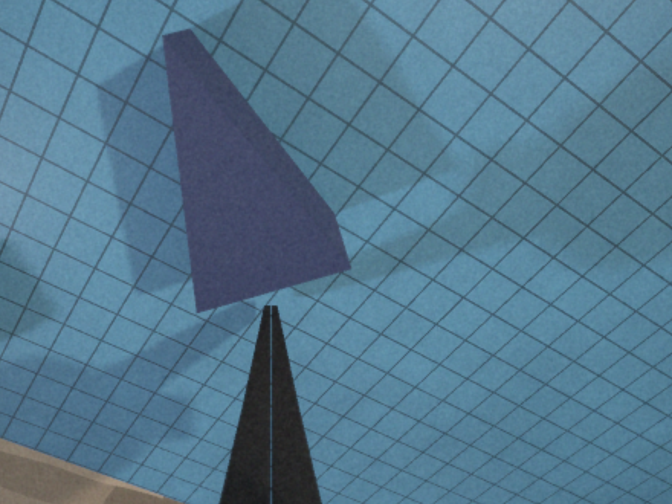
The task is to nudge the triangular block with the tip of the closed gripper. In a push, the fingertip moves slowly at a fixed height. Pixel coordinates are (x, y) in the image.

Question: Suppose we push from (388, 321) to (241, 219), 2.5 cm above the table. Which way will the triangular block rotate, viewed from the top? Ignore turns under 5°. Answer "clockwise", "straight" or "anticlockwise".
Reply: straight
